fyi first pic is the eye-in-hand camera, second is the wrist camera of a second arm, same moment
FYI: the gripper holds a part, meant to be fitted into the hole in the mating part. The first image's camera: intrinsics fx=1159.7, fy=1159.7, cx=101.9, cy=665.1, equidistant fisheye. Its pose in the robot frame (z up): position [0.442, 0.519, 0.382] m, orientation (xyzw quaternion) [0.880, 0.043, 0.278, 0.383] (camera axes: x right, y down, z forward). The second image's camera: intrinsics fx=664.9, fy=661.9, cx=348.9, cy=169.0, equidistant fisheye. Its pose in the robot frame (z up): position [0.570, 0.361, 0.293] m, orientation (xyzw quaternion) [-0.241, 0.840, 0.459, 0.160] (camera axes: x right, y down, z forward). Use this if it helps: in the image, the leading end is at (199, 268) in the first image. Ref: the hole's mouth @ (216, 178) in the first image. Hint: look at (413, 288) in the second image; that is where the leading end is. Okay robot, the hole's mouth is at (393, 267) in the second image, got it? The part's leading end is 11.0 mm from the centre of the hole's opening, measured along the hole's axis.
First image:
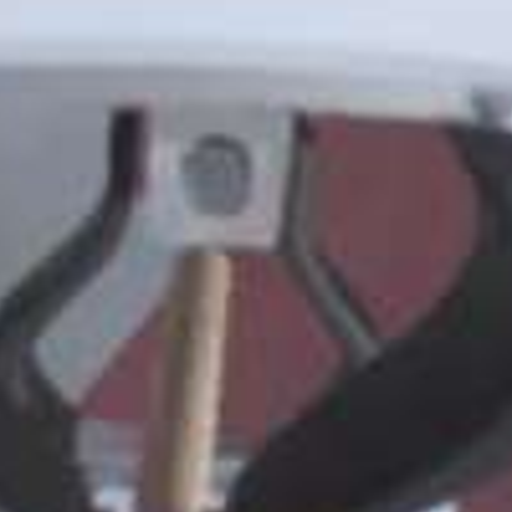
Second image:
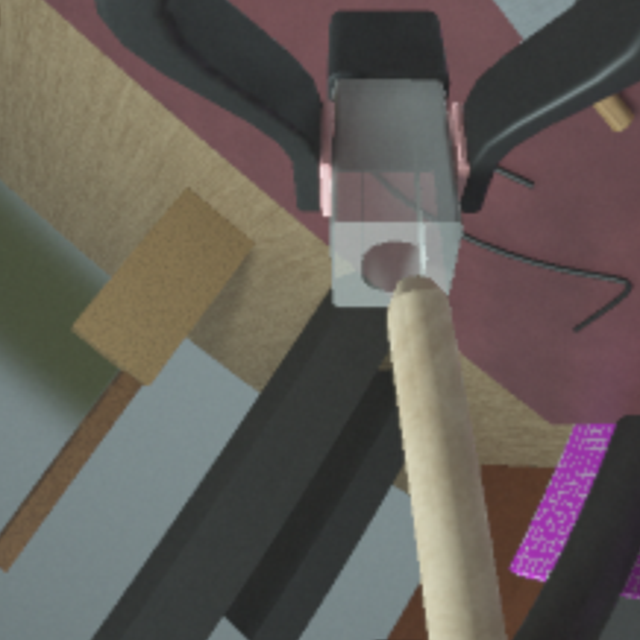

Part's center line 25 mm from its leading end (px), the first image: (188, 360)
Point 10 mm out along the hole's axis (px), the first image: (219, 211)
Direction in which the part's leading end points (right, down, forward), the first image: [0.13, -0.78, 0.61]
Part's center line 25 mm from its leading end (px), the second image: (437, 442)
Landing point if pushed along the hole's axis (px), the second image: (409, 232)
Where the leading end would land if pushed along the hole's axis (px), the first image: (198, 229)
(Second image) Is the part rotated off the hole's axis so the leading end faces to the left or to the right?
Left
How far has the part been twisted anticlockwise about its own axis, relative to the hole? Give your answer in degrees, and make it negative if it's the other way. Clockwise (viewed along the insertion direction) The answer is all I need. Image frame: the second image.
0.0
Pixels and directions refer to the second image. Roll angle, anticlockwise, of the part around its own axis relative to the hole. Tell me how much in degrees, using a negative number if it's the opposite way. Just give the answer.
0.0
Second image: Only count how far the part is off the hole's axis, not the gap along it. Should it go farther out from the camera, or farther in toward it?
Farther out from the camera, 10.3 mm.
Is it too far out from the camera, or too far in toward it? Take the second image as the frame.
Too far in toward the camera, 10.3 mm.
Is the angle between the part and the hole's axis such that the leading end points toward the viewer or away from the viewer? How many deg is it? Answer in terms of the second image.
Toward, 4.4°
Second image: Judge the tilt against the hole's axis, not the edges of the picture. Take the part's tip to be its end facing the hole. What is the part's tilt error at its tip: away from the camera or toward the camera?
The tip is off by 4.4° toward the camera.
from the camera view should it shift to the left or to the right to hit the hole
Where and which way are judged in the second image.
to the left
